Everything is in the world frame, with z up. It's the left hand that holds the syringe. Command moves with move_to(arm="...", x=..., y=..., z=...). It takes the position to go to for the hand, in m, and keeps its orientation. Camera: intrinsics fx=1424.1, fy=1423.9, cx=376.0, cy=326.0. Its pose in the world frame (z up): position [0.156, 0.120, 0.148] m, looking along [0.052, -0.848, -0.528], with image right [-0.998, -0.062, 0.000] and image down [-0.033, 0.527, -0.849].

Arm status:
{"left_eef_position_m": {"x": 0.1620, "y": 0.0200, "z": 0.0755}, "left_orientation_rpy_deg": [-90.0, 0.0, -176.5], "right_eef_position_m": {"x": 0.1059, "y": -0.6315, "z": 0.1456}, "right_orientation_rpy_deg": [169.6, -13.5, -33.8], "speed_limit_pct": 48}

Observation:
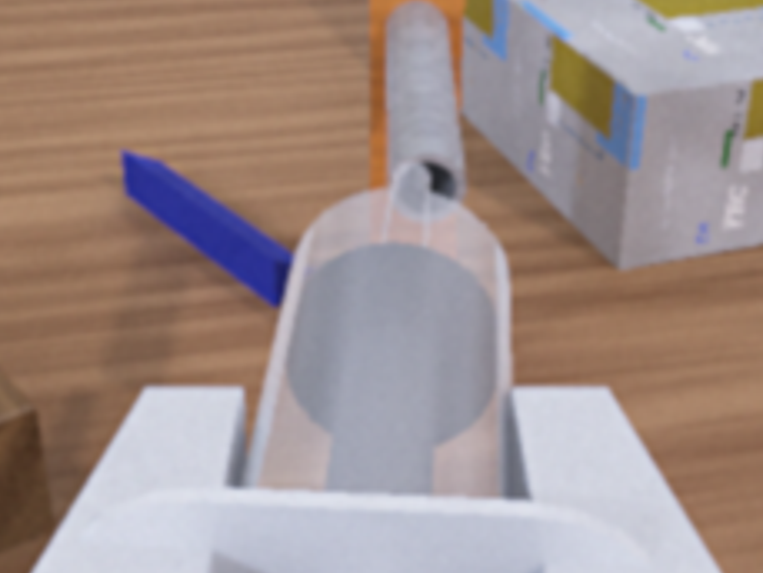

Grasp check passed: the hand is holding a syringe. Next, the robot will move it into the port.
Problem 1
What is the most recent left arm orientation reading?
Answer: [-90.0, 0.0, -176.5]

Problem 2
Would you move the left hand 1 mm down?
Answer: move_to(arm="left", x=0.1620, y=0.0200, z=0.0745)
